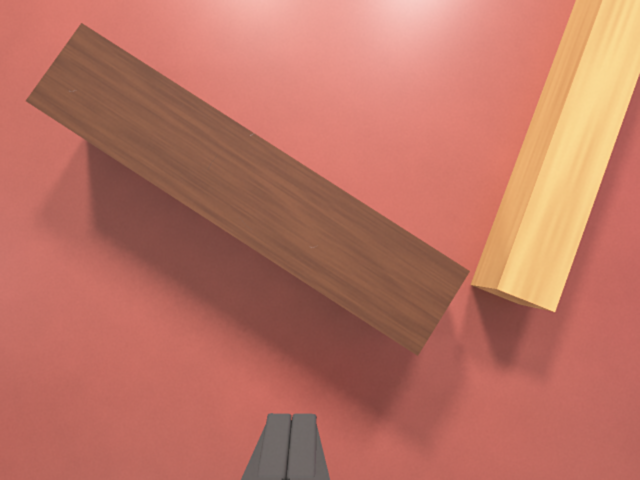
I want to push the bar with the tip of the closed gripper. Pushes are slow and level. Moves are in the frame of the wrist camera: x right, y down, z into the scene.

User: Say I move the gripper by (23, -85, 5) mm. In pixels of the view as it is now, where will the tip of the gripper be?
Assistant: (358, 173)

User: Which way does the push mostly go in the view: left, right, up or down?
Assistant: up

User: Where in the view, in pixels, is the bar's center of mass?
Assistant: (253, 194)

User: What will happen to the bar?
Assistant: It slides, and turns counterclockwise by about 30° (seen from above).

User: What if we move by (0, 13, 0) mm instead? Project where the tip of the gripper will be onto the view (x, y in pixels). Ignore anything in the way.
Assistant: (292, 464)
